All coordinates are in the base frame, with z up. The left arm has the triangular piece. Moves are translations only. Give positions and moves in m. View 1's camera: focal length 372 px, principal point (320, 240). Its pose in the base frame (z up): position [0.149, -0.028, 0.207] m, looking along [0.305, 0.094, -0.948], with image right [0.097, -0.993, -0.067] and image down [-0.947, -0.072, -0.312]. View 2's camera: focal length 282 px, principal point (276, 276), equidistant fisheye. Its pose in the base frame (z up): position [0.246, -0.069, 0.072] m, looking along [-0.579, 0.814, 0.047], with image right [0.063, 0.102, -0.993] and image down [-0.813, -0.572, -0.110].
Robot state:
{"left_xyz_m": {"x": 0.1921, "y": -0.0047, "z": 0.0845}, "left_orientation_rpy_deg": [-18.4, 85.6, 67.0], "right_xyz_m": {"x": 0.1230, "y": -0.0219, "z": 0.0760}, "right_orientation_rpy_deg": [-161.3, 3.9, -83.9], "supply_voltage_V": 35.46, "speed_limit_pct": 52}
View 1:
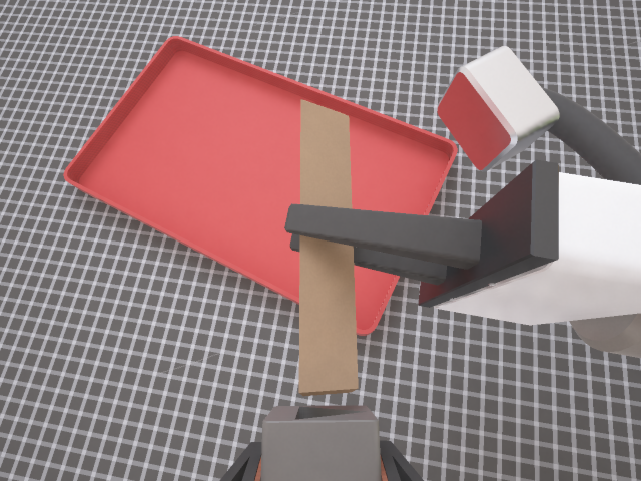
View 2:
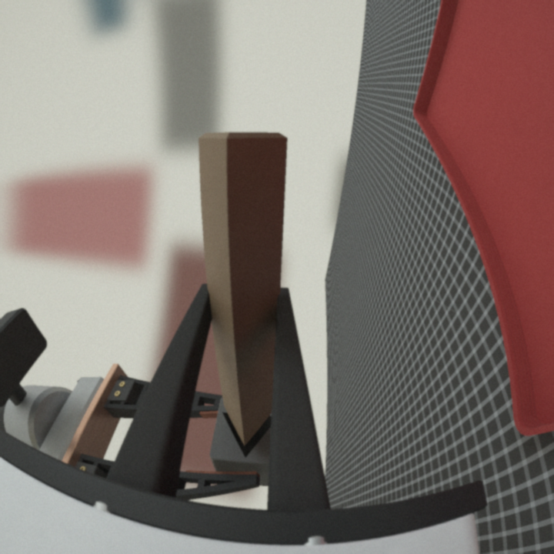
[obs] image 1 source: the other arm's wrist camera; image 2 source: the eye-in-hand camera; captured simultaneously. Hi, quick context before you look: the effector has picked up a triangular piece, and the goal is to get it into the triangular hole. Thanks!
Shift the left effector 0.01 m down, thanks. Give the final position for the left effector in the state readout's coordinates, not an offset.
{"x": 0.1921, "y": -0.0047, "z": 0.0745}
